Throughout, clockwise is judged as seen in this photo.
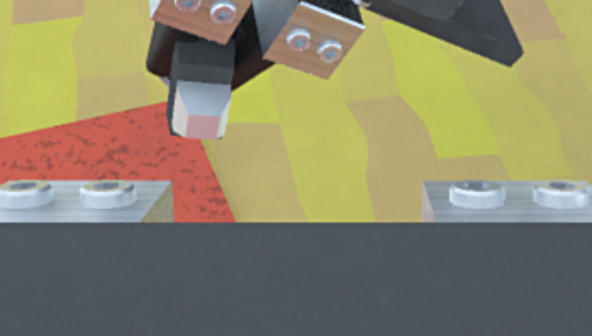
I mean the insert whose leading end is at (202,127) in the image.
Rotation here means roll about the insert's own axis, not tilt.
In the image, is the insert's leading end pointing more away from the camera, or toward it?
Toward
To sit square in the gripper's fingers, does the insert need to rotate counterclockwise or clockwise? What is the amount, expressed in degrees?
18.2° clockwise
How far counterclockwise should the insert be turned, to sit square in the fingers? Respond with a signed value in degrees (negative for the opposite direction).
-18.2
